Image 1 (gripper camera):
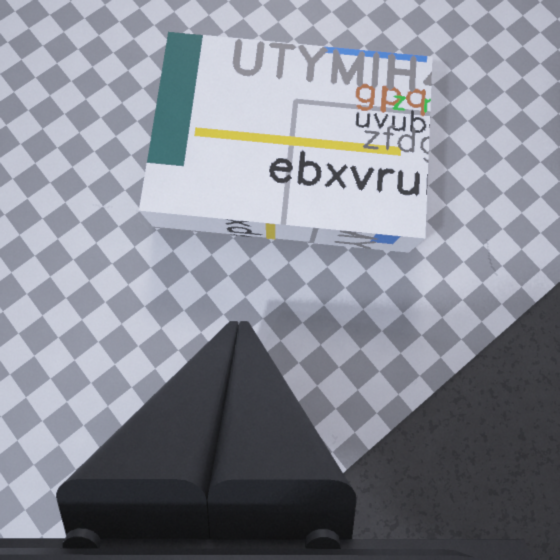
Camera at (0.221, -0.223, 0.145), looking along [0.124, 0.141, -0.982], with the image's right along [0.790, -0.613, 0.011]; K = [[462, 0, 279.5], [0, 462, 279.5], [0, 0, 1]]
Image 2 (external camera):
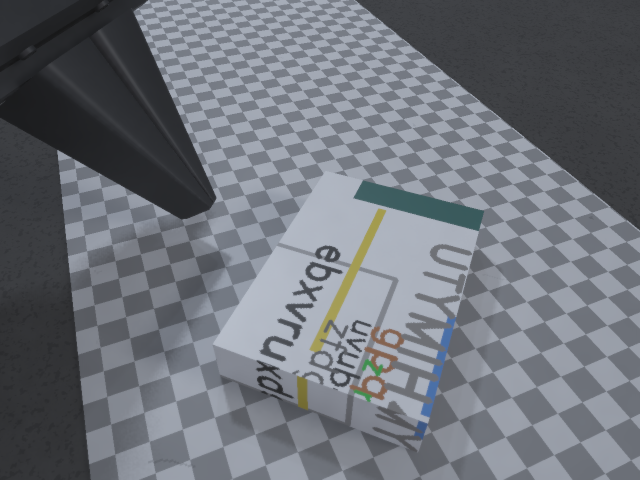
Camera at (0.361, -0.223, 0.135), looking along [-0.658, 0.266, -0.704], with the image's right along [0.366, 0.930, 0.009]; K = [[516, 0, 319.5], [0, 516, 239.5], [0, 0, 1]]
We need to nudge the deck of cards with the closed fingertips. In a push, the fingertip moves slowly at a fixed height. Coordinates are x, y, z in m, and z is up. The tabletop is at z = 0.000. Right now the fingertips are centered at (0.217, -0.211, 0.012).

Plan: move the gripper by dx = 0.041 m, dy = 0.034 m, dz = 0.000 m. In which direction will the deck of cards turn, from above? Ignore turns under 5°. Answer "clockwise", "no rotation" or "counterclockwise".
no rotation
